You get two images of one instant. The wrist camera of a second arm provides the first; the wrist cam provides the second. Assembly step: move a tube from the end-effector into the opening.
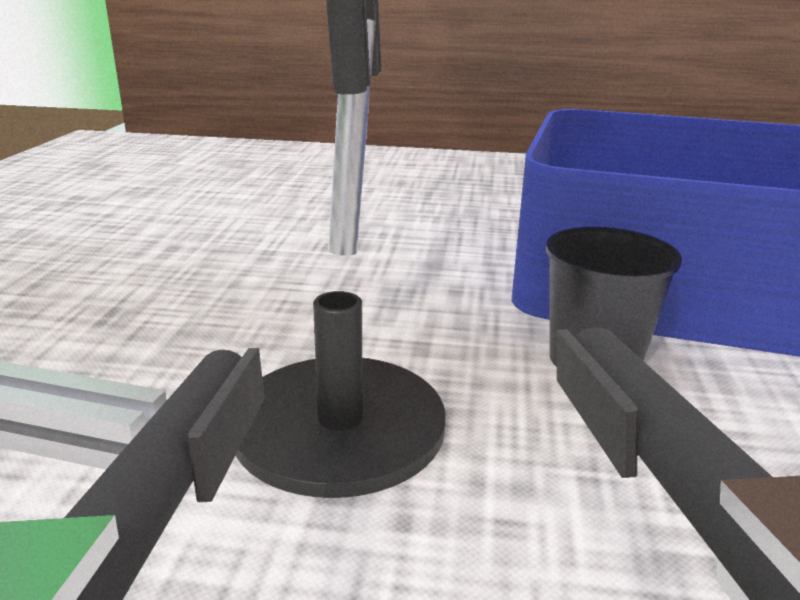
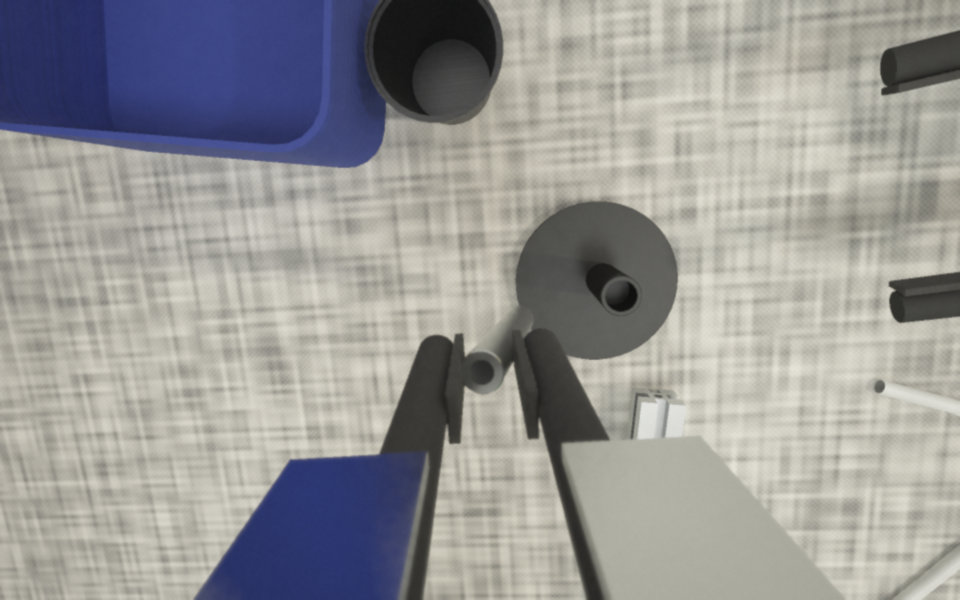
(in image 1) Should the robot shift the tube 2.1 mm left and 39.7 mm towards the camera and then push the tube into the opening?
Not yet. Swing the tube's rear end 5° left and 5° towards the camera, pivoting on its tip. Then make that move, and guide it straight in.
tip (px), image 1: (342, 251)
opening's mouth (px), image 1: (337, 300)
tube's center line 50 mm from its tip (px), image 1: (352, 112)
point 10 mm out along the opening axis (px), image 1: (336, 272)
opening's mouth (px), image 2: (621, 296)
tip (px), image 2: (519, 319)
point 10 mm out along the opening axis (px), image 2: (626, 301)
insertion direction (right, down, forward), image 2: [0.07, -0.19, 0.98]
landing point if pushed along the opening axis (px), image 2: (519, 318)
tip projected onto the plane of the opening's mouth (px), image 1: (342, 253)
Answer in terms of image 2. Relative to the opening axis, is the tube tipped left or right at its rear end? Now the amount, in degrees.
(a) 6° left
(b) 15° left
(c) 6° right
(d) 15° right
a
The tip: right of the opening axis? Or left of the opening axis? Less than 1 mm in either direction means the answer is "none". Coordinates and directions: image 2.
left
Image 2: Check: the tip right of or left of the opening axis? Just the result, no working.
left
